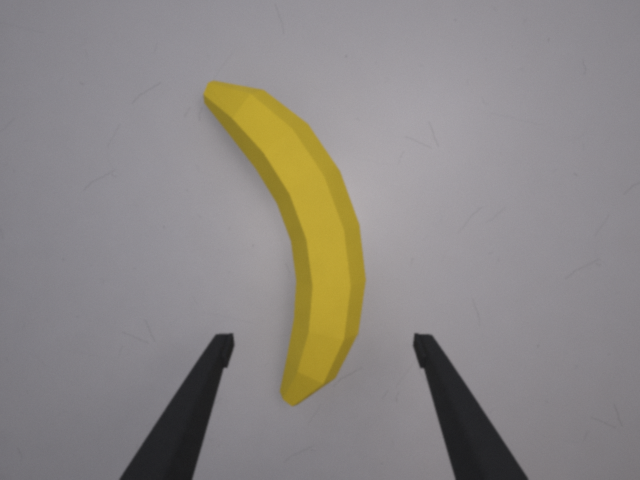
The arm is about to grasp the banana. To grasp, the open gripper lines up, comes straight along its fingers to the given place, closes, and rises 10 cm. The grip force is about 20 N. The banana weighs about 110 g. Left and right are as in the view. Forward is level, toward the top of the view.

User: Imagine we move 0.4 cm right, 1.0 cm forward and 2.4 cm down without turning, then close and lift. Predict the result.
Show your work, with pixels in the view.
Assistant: Open fingertips: (251, 303) and (409, 304)
Their height above the table: 1.1 cm
Way in: clear.
The fingers overlap it by 2.1 cm from their tips.
Width at the pads: 3.5 cm
Once gripped, the pads press on it about 5° from head-on.
Weight: about 110 g
Center of mass: (306, 237)
The pads can hold that.
Answer: It's held firmly, and lifts cleanly.
